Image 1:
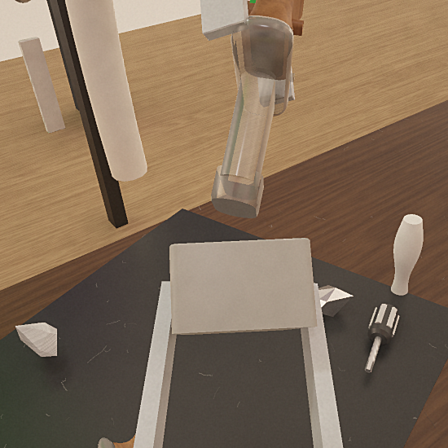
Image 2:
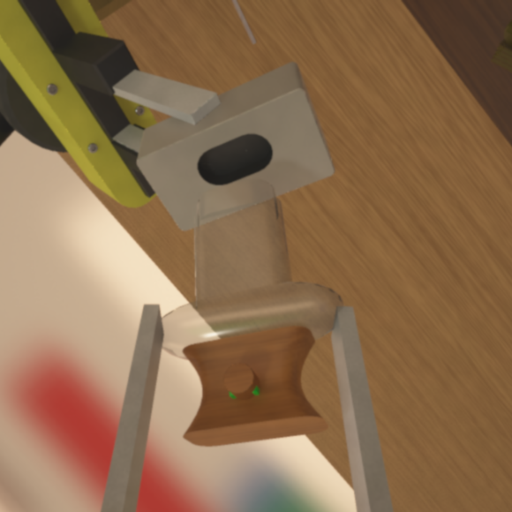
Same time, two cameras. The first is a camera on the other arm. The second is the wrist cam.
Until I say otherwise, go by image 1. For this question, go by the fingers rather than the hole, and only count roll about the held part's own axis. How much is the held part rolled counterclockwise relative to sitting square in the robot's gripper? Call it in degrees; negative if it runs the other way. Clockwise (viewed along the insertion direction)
16.6
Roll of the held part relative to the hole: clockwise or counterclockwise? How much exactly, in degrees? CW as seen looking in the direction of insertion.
clockwise, 6.2 deg
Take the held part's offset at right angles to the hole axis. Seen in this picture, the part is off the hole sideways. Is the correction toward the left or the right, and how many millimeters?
Toward the left, 3 mm
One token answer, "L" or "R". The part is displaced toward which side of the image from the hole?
R
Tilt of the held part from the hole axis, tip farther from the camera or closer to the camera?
farther
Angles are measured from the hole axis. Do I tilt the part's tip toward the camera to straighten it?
Yes.
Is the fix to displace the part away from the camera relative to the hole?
Yes
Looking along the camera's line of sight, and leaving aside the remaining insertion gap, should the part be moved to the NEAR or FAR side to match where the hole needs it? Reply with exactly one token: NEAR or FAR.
FAR
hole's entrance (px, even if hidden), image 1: [225, 260]
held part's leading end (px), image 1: [234, 208]
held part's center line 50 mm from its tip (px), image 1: [268, 48]
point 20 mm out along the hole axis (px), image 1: [222, 193]
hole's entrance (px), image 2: [234, 160]
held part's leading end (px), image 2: [235, 197]
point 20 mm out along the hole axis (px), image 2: [236, 197]
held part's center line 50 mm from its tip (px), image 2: [248, 351]
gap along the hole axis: 15 mm
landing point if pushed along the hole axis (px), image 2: [235, 170]
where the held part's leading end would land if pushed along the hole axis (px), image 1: [237, 259]
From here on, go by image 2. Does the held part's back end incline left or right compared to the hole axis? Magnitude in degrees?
right, 2.0 deg
